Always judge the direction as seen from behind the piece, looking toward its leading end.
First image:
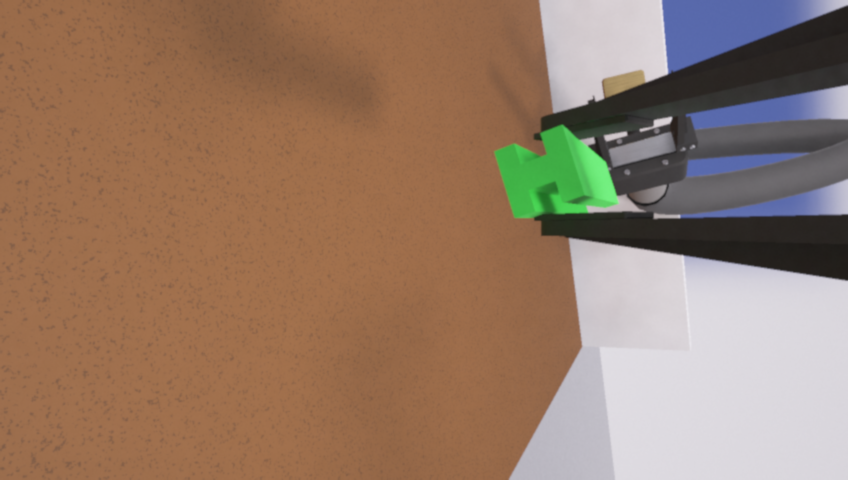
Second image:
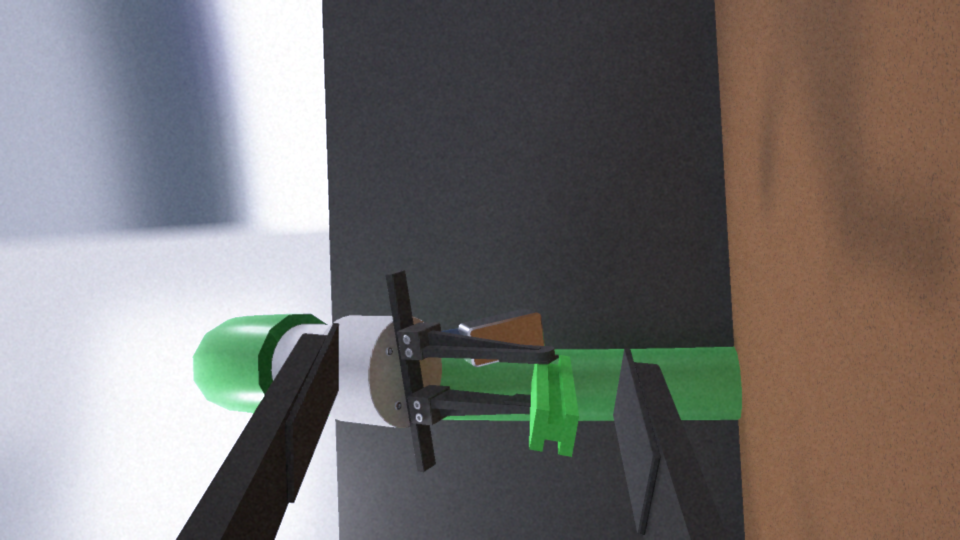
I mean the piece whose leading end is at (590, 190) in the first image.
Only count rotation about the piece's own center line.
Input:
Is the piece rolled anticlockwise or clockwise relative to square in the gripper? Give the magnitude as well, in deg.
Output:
16.9 degrees anticlockwise
